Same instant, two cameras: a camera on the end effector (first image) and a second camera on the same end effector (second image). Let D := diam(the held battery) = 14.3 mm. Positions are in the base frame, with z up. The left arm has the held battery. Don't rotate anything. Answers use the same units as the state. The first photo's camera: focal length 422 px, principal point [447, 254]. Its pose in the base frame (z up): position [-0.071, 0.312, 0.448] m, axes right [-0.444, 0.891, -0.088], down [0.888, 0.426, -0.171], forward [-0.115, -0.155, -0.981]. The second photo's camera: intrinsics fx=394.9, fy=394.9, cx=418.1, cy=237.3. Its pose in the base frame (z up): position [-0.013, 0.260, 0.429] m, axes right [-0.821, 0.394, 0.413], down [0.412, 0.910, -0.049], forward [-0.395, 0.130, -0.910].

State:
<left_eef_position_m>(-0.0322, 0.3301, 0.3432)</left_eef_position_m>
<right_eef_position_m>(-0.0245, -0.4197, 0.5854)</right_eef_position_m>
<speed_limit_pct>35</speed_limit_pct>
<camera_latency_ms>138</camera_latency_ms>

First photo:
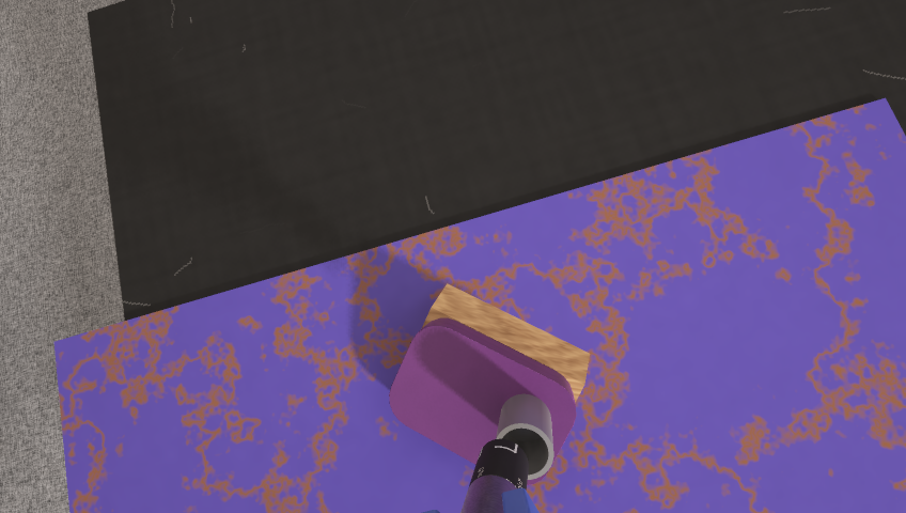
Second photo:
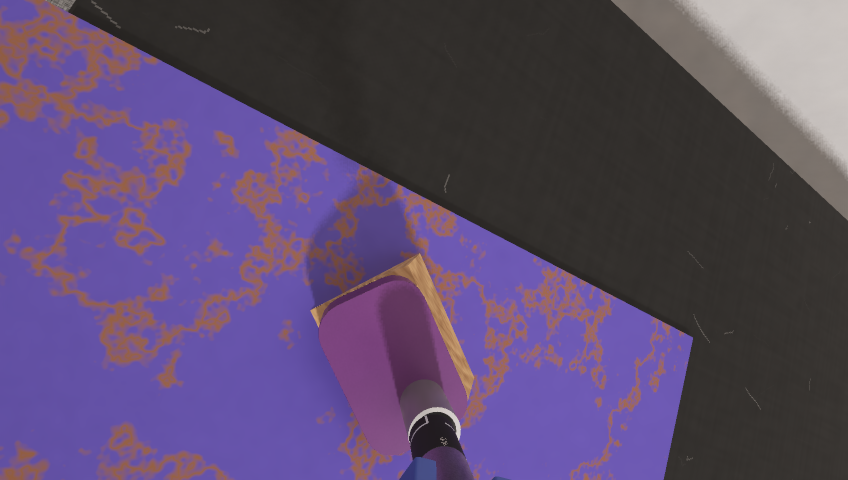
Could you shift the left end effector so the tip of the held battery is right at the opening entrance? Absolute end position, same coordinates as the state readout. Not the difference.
(-0.0356, 0.3357, 0.3343)

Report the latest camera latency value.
138 ms
